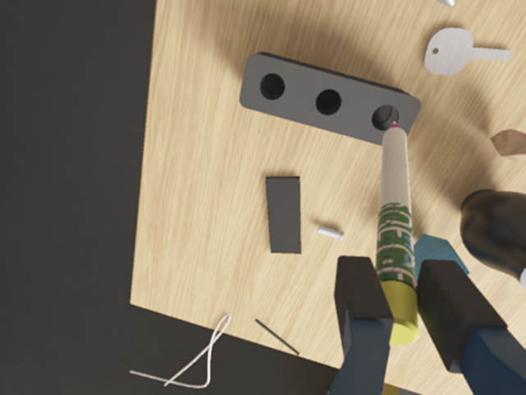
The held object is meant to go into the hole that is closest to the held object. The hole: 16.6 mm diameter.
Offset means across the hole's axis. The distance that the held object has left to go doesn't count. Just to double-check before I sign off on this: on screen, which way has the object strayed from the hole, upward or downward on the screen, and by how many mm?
Upward, 2 mm
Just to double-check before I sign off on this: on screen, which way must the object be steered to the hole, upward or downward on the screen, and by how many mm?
Downward, 2 mm
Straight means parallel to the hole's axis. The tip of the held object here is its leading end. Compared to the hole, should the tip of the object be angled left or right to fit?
Left.
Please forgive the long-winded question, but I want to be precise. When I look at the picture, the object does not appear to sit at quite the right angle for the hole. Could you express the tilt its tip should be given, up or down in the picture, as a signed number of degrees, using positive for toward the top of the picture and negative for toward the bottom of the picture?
-10°
